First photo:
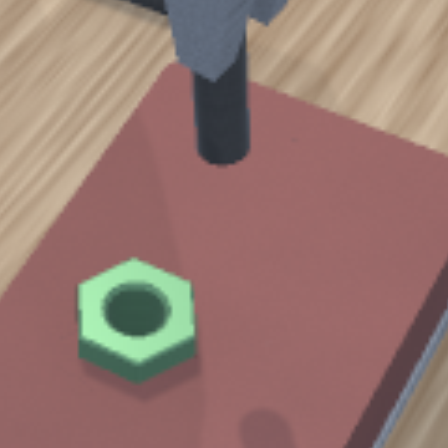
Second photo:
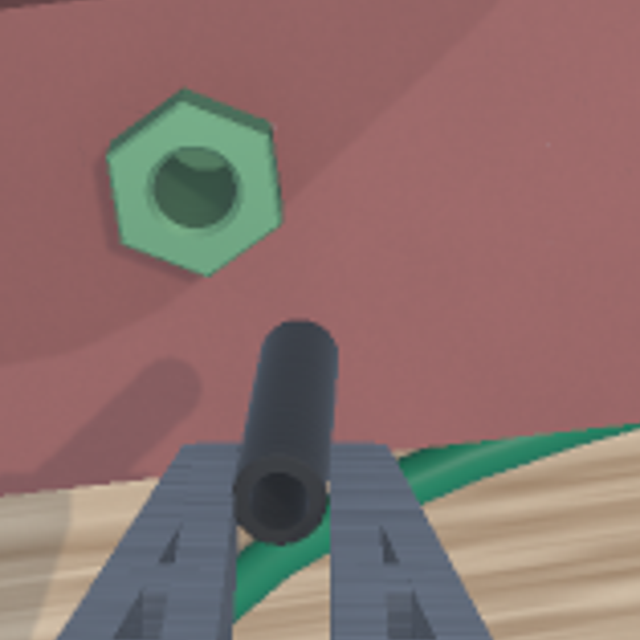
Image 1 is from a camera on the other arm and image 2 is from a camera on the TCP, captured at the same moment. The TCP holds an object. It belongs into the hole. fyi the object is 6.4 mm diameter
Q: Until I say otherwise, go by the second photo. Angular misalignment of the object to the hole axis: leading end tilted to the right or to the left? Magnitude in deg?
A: 3° right
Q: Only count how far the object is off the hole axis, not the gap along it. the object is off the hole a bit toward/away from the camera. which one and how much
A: away, 3 mm
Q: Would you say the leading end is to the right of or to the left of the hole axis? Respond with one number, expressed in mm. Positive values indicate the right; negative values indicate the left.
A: 11
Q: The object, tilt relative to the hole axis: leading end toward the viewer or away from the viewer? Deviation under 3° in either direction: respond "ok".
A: Away
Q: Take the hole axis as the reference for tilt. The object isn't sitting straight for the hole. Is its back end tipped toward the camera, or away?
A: Toward
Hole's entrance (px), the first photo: (136, 309)
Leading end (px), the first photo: (223, 145)
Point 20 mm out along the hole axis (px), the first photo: (141, 215)
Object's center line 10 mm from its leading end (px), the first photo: (220, 87)
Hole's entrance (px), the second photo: (194, 192)
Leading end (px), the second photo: (299, 357)
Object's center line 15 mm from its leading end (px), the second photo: (290, 422)
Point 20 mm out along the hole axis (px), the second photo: (178, 273)
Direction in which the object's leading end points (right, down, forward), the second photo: [0.03, -0.21, 0.98]
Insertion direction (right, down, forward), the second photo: [0.00, -0.31, 0.95]
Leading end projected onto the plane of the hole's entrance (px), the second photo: (302, 238)
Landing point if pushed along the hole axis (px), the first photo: (208, 276)
